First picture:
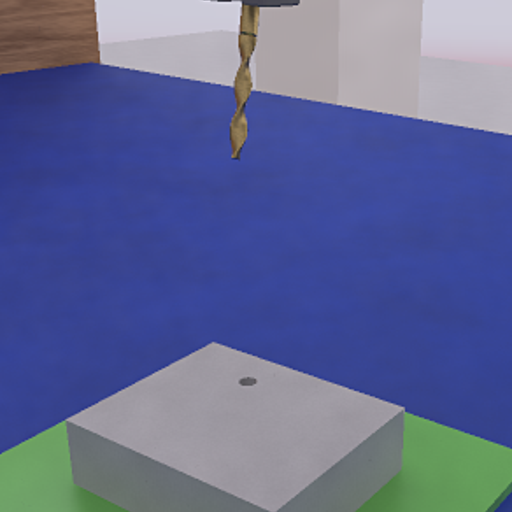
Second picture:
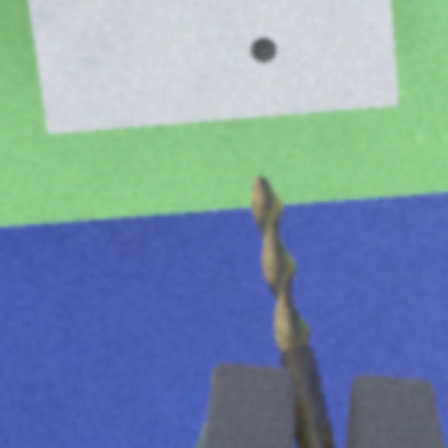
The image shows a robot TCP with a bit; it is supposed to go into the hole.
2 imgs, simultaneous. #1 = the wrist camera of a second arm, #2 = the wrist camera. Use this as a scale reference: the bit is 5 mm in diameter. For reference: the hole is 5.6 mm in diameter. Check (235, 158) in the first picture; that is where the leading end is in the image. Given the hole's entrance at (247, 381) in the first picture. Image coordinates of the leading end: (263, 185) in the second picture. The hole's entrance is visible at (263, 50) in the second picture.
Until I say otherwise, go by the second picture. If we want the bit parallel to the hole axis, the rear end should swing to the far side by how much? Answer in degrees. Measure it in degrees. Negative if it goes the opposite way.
-19.1

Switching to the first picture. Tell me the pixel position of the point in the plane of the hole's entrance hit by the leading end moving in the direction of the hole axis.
(243, 380)

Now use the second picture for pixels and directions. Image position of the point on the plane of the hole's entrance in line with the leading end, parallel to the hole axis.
(272, 49)

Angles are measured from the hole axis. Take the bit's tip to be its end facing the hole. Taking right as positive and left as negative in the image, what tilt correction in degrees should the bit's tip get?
10.9°

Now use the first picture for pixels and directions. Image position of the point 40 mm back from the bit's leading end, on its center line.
(250, 13)

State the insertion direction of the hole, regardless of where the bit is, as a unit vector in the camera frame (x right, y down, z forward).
[-0.02, 0.91, 0.40]

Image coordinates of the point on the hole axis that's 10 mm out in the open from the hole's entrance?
(247, 352)

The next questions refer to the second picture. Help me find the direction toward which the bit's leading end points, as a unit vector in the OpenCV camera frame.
[-0.13, -0.56, 0.82]

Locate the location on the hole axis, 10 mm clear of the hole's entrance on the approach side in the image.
(262, 65)

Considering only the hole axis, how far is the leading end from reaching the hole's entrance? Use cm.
6.94 cm

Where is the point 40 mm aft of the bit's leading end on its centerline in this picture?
(304, 391)

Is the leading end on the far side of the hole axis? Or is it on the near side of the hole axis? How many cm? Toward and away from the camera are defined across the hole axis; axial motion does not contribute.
Near side, 0.04 cm

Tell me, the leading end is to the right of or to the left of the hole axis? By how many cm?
Right, 0.18 cm

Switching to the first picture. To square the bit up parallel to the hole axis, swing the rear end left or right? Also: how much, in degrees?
Left, 7.4 degrees
